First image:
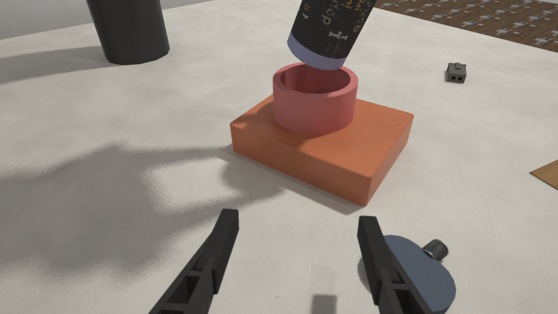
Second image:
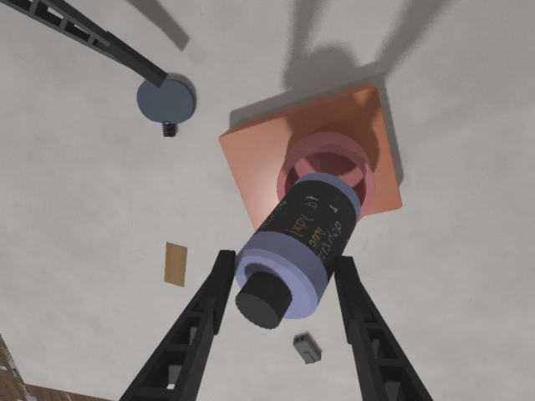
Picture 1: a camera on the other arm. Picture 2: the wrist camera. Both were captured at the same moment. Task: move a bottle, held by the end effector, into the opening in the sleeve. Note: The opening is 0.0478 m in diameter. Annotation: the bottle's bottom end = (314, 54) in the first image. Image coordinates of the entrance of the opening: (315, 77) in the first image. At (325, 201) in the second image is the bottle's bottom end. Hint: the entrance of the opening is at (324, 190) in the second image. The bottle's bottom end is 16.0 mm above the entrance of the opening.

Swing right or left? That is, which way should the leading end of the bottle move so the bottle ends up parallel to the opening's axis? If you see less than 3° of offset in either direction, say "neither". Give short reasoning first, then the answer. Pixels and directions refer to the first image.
Leading end at (314, 54)
30 mm back along its center line: (334, 9)
If it were straight, that would be at (316, 4)
The difference has a component of 17.6 px right
At about 1.7 px/mm, that's 17.6 / 1.7 = 10.4 mm
Its tail end leans asin(10.4 / 30) = 20° that way, so its leading end points left
Answer: right

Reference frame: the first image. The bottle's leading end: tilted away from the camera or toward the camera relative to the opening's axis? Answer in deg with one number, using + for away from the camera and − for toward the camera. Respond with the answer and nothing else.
6
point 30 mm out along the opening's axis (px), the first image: (317, 32)
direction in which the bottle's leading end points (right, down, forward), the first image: [-0.31, 0.66, 0.68]
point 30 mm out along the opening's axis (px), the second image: (322, 213)
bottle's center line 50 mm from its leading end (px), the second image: (286, 263)
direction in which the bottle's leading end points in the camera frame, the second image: [0.47, -0.54, 0.70]
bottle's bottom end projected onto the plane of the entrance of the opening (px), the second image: (326, 190)
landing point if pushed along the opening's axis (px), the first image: (313, 76)
